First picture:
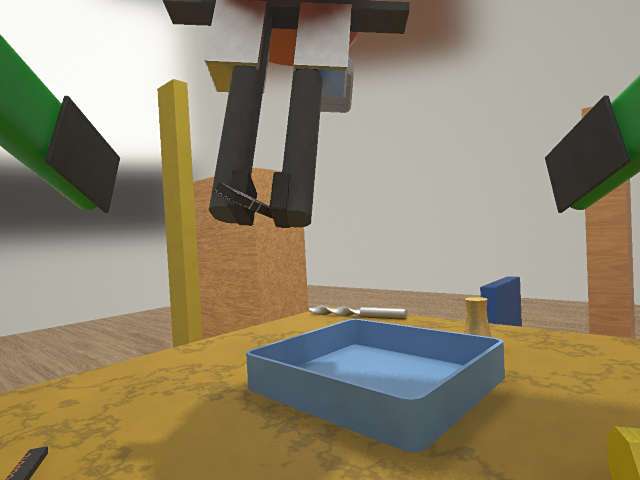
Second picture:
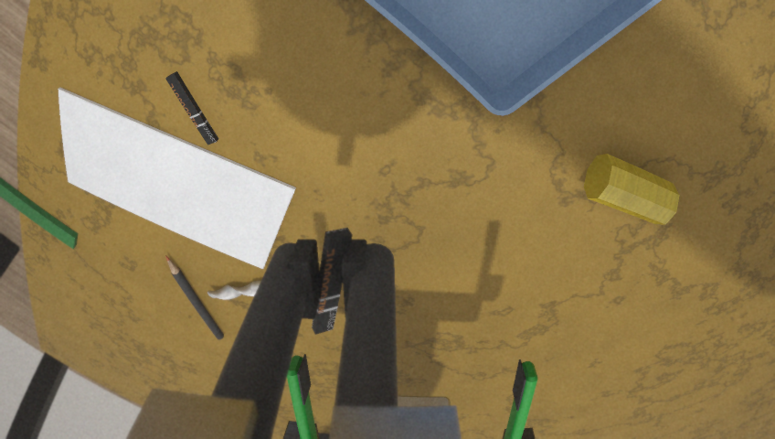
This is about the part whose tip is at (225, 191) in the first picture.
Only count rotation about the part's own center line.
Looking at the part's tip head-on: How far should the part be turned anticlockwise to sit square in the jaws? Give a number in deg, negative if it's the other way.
+29
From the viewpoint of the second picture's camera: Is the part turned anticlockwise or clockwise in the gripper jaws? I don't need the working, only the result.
Anticlockwise
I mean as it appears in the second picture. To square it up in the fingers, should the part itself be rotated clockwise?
Yes
